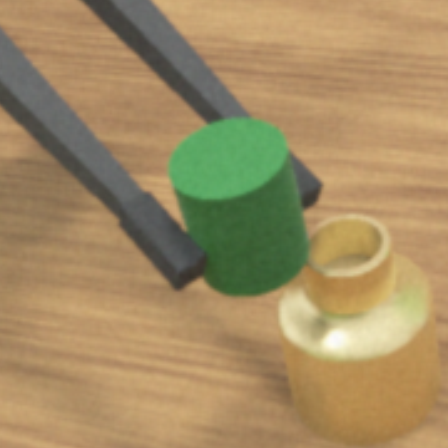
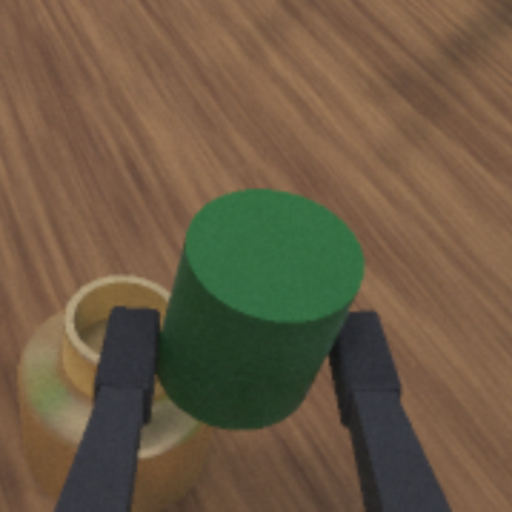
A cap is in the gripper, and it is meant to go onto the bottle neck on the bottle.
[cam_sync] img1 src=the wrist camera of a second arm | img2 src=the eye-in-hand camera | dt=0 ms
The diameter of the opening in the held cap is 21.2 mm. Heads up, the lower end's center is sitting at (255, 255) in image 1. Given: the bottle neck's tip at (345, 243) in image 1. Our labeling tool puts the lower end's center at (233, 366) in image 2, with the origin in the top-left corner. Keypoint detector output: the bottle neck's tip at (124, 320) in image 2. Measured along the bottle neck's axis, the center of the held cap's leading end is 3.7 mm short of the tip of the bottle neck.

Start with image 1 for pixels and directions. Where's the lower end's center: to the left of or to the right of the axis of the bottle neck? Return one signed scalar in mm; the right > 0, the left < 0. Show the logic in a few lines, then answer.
Lower end at (255, 255), bottle neck at (345, 243)
Gap along the axis ≈ 3.7 mm
Pushed straight on, it lands at (257, 267)
Its miss has a component of 91.0 px to the left
Scale that way ≈ 4.49 px/mm
Offset = 91.0 / 4.49 = 20.3 mm
Answer: -20.3
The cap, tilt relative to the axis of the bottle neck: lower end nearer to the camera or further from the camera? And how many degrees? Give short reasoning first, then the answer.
Lower end at (255, 255)
20 mm back along its center line: (236, 188)
If it were straight, that would be at (240, 183)
The difference has a component of 3.9 px nearer to the camera
At about 2.9 px/mm, that's 3.9 / 2.9 = 1.3 mm
Its tail end leans asin(1.3 / 20) = 4° that way, so its lower end points further from the camera
Answer: Further, 4°
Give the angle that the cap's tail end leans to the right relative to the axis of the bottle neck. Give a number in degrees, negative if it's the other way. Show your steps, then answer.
Lower end at (255, 255)
20 mm back along its center line: (236, 188)
If it were straight, that would be at (240, 183)
The difference has a component of 4.2 px to the left
At about 4.83 px/mm, that's 4.2 / 4.83 = 0.9 mm
Its tail end leans asin(0.9 / 20) = 3° that way, so its lower end points to the right
Answer: -3
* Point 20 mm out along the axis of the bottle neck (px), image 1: (335, 172)
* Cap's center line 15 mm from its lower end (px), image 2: (254, 311)
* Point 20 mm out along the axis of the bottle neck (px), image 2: (130, 246)
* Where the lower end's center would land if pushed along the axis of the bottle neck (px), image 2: (230, 378)
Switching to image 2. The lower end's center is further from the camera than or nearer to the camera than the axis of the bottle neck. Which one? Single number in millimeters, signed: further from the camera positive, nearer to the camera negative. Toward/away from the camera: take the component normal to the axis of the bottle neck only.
-8.9
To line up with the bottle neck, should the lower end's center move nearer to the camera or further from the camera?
Further
